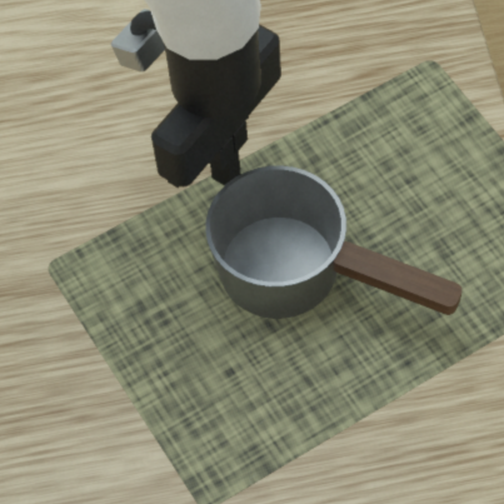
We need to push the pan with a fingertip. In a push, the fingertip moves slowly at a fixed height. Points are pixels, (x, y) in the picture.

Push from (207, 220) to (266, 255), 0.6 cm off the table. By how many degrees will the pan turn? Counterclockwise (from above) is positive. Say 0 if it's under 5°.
0
